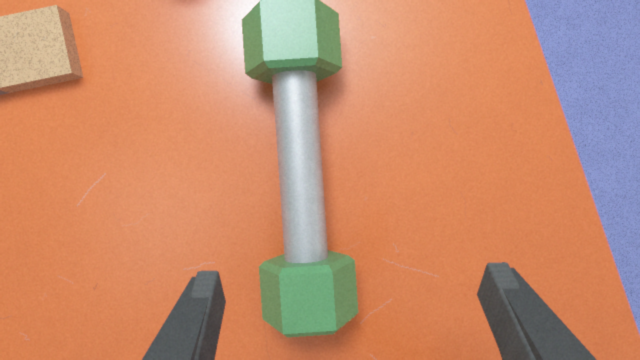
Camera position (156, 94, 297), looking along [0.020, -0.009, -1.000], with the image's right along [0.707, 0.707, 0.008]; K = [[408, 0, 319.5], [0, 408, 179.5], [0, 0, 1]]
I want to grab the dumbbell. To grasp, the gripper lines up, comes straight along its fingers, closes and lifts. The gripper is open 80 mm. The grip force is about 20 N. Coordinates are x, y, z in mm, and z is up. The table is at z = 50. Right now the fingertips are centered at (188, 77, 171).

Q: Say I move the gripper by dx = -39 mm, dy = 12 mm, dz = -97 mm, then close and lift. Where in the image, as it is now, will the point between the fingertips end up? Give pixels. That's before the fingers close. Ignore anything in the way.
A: (301, 169)

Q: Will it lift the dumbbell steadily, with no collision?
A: Yes.

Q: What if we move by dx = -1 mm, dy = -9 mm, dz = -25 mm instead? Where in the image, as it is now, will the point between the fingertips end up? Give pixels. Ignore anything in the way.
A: (326, 280)

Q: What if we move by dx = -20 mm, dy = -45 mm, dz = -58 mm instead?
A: (238, 287)

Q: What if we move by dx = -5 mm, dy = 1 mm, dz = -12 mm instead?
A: (341, 261)

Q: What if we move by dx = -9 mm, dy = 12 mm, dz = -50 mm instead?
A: (348, 217)

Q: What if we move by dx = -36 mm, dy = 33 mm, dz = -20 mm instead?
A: (342, 130)

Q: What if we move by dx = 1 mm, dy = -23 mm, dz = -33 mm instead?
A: (304, 303)

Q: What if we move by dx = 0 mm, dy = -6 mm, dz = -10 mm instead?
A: (336, 288)

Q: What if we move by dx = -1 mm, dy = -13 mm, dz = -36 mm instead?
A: (320, 279)
